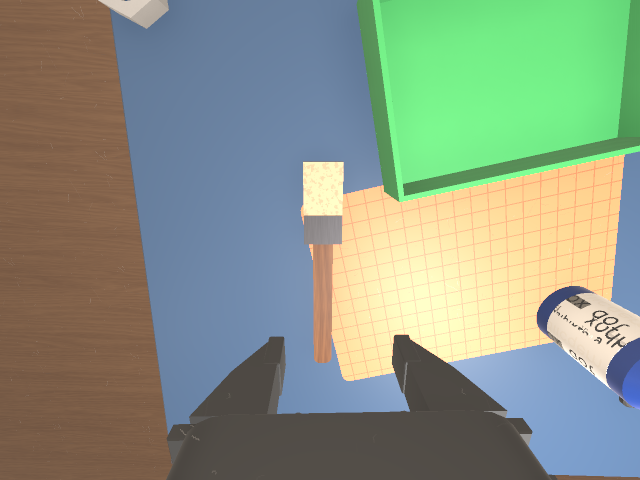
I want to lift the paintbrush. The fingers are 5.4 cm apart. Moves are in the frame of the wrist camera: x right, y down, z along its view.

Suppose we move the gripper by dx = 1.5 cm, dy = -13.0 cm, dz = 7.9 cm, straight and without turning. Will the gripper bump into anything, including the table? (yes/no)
yes

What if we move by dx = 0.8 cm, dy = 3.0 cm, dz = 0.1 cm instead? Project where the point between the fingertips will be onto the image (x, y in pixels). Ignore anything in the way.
(353, 407)

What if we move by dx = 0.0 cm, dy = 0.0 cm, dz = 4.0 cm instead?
(334, 326)
